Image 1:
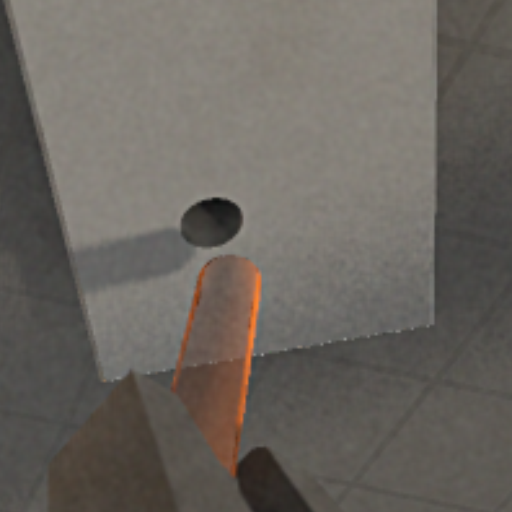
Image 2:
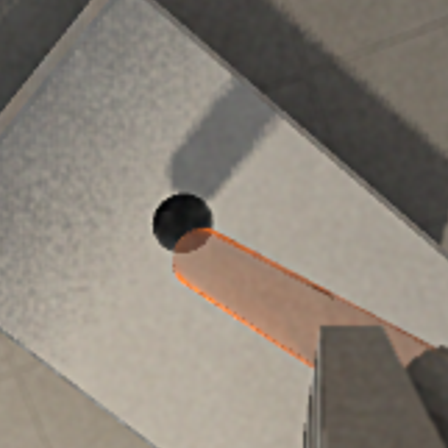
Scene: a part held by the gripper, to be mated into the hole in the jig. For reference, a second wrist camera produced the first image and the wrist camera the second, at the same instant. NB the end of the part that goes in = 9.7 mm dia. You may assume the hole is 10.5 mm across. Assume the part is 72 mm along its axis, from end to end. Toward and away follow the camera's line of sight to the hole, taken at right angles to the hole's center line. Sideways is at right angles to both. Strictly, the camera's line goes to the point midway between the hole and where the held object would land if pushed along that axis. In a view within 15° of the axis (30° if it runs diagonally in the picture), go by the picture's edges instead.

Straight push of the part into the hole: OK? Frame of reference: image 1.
No. Swing the part's rear end 10 deg to the right and 15 deg further from the camera, pivoting on its tip. Move the part 1 mm to the left and 1 mm further from the camera. Then push it straight in.
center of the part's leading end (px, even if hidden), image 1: x=229, y=279
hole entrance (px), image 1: x=211, y=223
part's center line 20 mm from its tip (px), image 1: x=218, y=337
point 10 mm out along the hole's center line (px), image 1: x=219, y=257
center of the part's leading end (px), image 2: x=197, y=256
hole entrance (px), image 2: x=182, y=223
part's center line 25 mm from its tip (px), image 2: x=277, y=303
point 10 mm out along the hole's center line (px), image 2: x=190, y=238
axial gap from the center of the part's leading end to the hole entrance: 17 mm
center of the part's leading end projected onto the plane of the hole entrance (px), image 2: x=184, y=229
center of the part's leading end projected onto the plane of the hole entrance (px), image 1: x=214, y=218
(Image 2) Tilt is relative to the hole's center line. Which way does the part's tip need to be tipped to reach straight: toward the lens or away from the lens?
Away from the lens, by 9°.
